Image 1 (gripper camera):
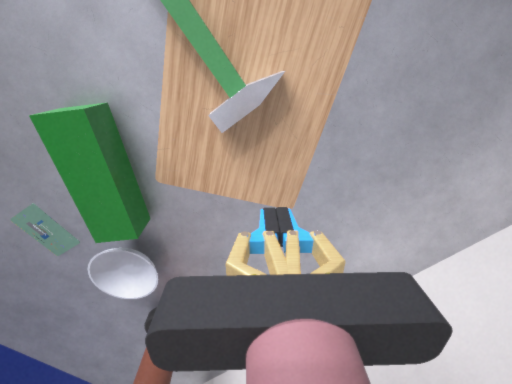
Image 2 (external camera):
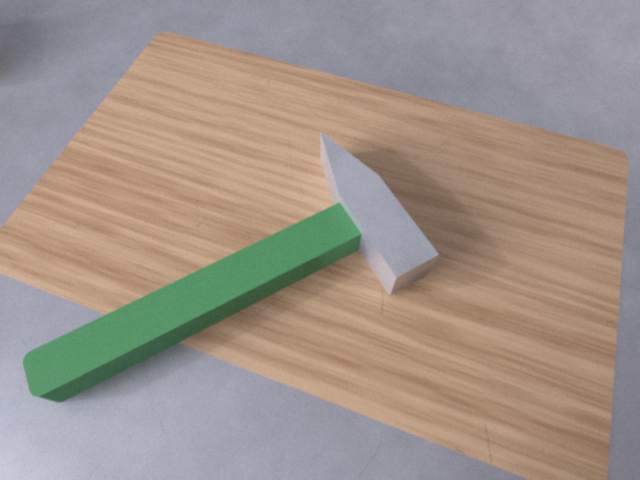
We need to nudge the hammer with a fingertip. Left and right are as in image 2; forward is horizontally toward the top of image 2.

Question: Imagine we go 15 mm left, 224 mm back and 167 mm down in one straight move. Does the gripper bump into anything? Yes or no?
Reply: Yes
